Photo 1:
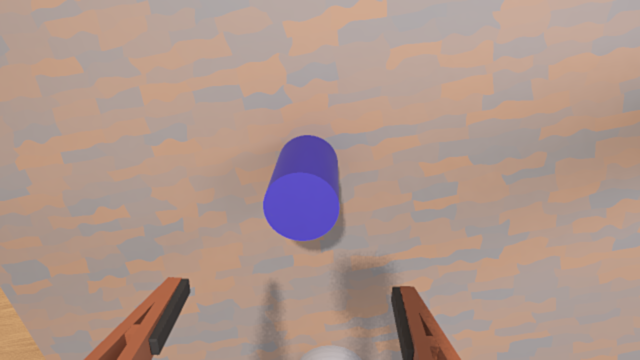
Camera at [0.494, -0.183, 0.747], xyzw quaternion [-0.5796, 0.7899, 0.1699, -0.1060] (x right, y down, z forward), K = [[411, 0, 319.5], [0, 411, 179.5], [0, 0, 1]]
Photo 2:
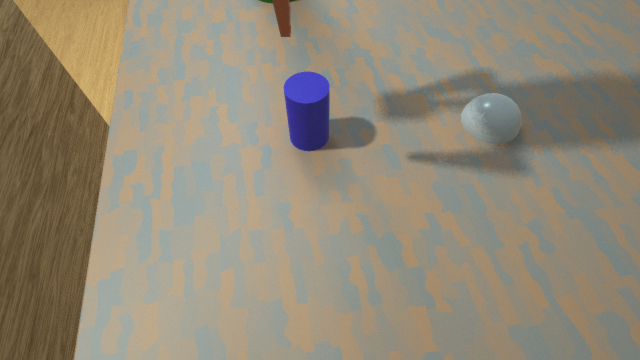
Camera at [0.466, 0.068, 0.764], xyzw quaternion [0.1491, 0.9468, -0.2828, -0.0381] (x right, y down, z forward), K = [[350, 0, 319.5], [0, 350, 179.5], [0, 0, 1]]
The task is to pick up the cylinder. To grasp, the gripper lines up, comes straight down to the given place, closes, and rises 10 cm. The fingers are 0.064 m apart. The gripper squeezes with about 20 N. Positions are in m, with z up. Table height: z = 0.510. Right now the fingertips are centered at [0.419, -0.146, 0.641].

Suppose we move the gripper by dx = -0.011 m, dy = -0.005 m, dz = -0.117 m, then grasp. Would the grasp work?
Yes.

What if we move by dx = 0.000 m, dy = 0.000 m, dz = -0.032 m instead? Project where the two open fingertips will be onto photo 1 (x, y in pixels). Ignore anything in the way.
[216, 233] and [380, 238]

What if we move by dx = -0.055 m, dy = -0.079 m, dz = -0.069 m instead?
[426, 247] and [557, 252]

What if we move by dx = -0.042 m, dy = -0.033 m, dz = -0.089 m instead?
[329, 228] and [447, 233]
